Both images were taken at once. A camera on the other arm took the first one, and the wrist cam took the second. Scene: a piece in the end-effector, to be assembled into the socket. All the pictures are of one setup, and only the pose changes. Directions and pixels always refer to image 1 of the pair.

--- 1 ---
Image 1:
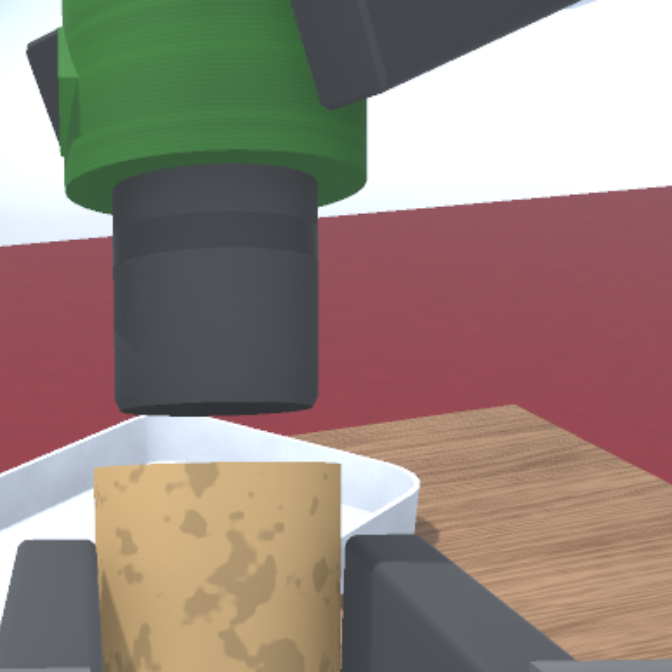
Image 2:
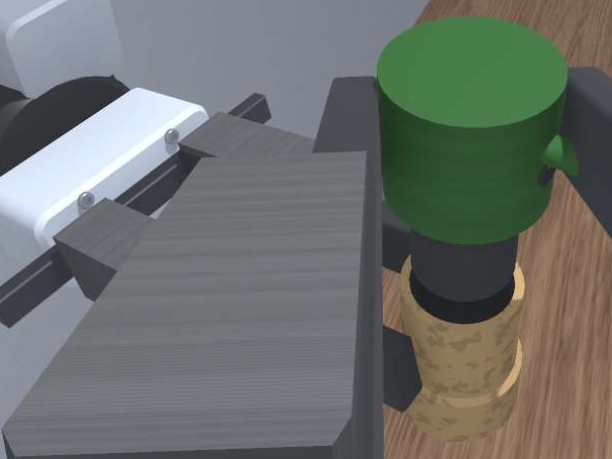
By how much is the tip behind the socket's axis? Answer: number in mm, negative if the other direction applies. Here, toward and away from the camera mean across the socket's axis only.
0

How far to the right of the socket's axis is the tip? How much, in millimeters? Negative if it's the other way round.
0

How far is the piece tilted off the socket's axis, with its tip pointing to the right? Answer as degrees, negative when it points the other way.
0

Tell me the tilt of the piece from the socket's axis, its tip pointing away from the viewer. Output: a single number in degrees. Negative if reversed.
0

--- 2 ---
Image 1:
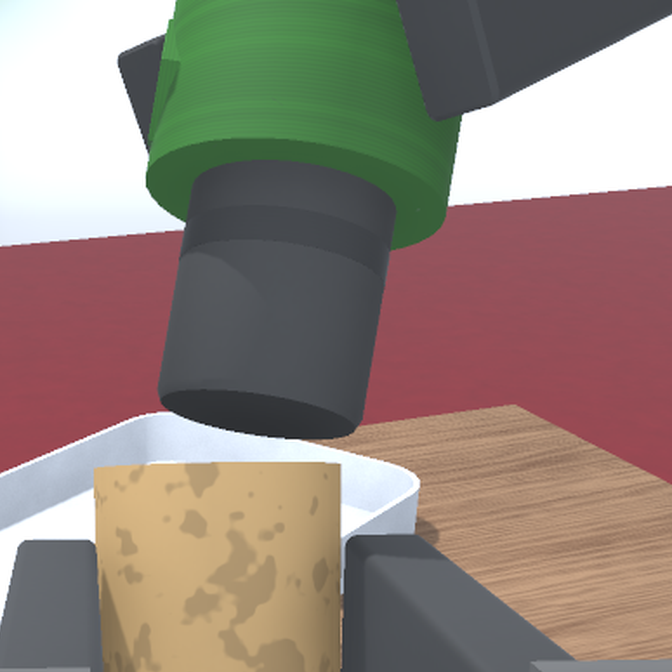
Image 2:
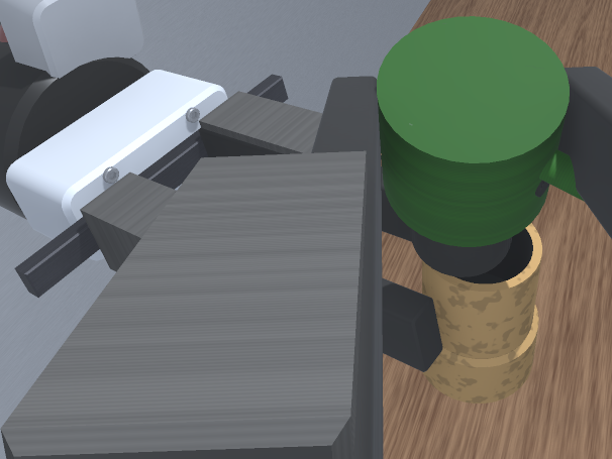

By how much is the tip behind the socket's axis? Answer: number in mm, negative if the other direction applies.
-3

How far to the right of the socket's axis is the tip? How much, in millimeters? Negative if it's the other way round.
4

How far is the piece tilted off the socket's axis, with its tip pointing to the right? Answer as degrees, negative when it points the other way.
-10

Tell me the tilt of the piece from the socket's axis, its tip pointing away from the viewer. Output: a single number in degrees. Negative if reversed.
-8

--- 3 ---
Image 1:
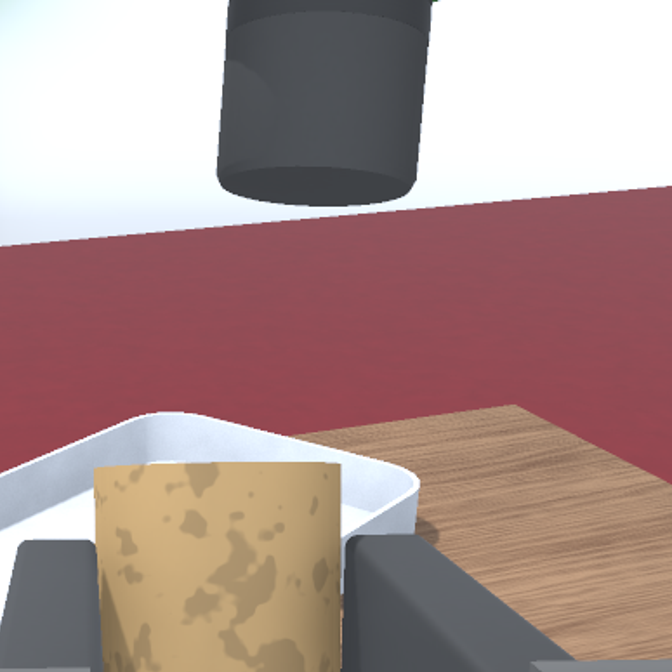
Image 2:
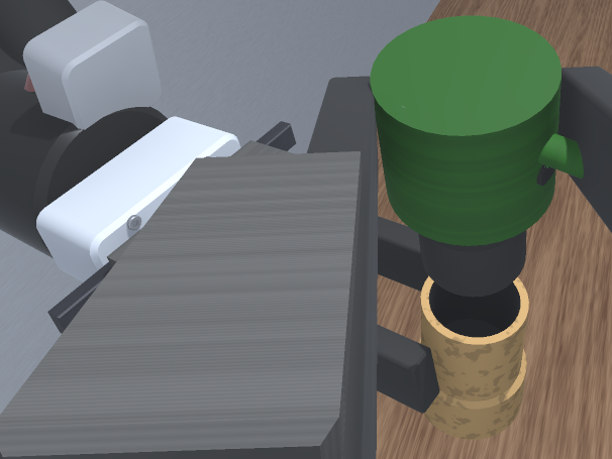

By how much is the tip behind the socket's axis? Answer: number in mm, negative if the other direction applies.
7

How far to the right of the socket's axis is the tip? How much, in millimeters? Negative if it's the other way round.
11

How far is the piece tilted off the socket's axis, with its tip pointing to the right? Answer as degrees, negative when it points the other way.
-5

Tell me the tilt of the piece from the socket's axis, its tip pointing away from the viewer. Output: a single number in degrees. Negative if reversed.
1

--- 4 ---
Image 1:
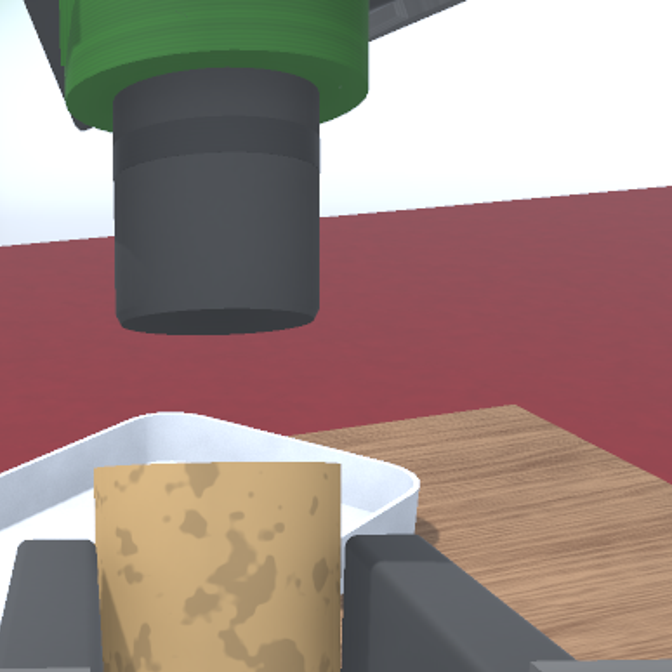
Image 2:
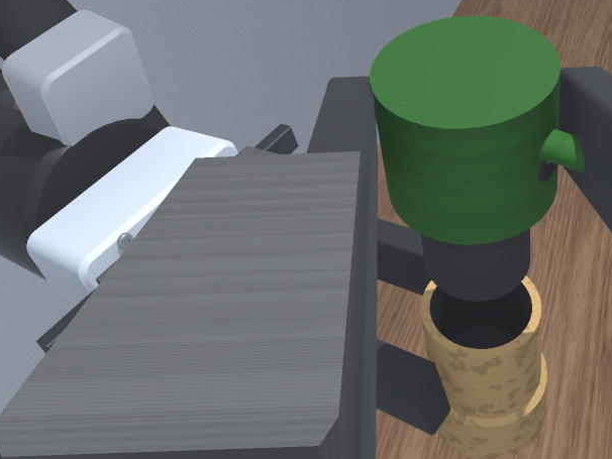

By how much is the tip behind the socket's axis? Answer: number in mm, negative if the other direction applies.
0

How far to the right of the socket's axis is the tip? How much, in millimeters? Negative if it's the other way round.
0

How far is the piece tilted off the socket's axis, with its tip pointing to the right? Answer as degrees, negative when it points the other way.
0

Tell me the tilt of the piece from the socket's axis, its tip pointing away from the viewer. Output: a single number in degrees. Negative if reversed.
0

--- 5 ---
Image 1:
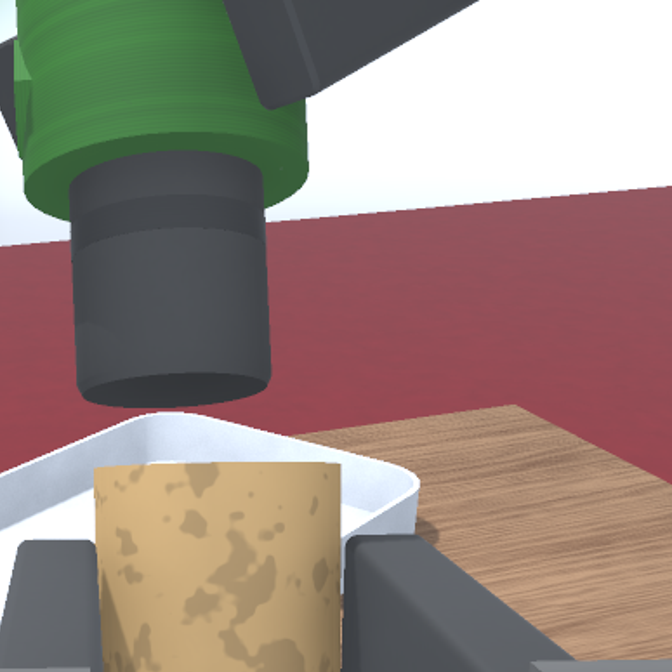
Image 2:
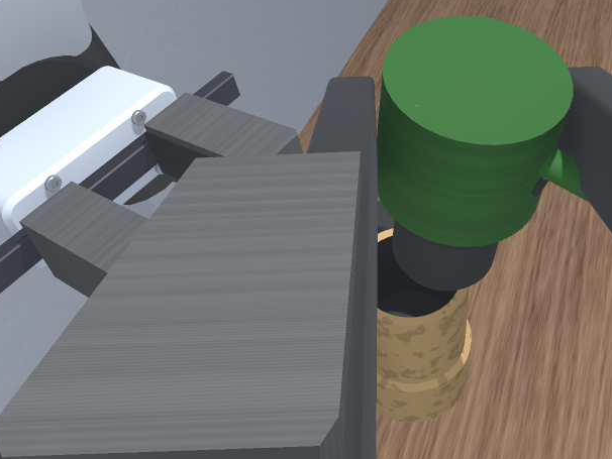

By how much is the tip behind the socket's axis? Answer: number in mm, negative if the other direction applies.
6

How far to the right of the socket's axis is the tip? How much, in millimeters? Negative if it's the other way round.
-5

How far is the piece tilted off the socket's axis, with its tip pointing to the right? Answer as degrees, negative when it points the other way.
2

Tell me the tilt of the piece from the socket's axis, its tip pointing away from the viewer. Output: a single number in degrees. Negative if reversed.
-6
